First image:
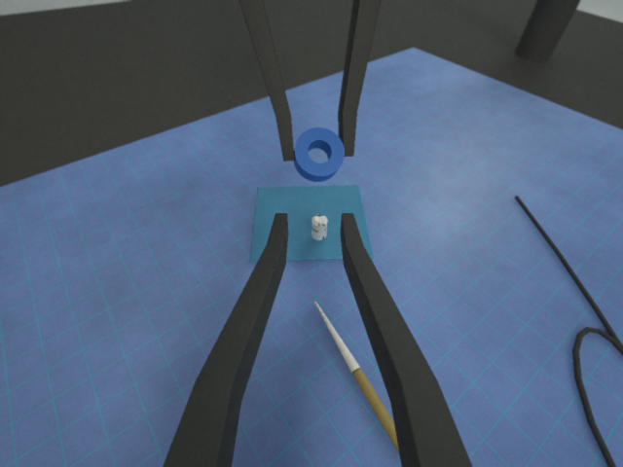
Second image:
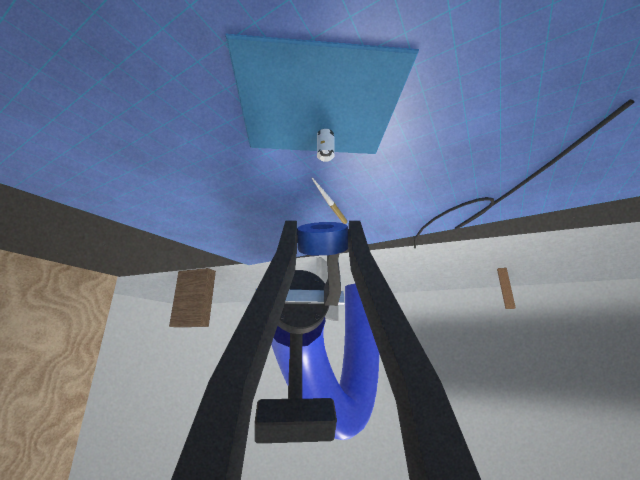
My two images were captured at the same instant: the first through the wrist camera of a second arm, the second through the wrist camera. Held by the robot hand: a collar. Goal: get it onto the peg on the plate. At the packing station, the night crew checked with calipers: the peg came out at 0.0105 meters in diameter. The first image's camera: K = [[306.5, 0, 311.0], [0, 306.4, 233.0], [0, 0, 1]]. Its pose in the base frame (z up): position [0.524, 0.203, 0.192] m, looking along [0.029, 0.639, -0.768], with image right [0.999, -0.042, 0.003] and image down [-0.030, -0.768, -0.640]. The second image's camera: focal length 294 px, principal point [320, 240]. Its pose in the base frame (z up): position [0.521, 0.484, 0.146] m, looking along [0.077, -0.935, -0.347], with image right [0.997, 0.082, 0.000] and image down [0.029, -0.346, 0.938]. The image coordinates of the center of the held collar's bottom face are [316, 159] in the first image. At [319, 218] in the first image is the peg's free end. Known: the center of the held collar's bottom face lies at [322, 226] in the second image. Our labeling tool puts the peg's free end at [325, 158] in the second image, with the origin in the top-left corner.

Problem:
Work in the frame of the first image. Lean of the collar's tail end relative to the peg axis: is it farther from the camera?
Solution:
No
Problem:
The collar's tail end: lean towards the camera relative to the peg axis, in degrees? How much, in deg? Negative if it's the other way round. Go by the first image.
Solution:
34
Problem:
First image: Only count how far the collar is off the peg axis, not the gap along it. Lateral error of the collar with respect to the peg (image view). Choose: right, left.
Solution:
Left
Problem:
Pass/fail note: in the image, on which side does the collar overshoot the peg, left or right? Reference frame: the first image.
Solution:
Left
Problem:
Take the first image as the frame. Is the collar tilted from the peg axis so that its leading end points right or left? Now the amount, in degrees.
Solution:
Left, 8°
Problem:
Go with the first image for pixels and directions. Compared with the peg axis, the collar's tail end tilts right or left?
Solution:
Right
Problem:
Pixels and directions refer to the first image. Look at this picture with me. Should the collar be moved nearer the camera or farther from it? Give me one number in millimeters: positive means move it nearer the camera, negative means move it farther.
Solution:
+4 mm
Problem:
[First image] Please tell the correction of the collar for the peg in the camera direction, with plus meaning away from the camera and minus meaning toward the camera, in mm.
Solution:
-4 mm
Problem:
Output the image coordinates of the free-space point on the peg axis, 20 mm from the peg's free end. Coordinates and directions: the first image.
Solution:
[320, 196]
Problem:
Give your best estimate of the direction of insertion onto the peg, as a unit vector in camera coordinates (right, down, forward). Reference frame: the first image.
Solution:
[0.00, 0.64, 0.77]
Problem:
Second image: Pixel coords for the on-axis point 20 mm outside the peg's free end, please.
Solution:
[325, 188]
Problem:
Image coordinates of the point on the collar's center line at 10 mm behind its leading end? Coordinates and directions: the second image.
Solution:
[323, 245]
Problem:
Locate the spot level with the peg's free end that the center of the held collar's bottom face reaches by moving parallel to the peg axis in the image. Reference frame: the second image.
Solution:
[322, 154]
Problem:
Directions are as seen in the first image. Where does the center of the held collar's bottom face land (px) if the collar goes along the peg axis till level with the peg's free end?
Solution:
[315, 214]
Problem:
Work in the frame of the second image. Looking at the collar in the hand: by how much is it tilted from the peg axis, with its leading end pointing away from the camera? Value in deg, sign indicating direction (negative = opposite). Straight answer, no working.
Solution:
-34
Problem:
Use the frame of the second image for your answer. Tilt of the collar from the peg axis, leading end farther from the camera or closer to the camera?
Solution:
Closer
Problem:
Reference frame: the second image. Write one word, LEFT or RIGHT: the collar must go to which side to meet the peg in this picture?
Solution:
RIGHT
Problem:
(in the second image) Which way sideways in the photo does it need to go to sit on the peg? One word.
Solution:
right
